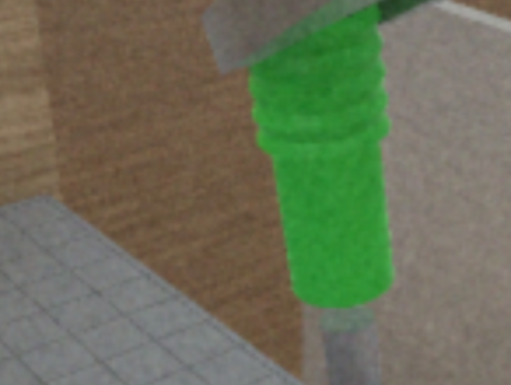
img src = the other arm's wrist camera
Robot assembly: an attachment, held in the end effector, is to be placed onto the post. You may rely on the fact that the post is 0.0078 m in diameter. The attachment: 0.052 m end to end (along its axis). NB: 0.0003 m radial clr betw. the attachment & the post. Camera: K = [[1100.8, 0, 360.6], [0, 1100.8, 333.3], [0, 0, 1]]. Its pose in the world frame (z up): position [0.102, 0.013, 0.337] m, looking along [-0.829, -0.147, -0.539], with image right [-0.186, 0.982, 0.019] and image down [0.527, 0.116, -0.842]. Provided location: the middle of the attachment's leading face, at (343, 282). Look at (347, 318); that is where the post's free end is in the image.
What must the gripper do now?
It's lined up and straight, so guide it straight on.

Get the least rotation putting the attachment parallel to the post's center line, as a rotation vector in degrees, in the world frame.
[0, -1, 0]

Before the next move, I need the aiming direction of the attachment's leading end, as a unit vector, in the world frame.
[-0.02, 0.12, -0.99]
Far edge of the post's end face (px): (345, 304)
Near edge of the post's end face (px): (349, 332)
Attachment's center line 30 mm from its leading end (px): (316, 73)
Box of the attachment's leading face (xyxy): [293, 258, 393, 309]
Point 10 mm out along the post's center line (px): (339, 256)
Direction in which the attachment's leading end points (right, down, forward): [0.10, 0.84, 0.54]
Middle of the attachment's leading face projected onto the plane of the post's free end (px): (347, 318)
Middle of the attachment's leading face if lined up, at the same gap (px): (343, 282)
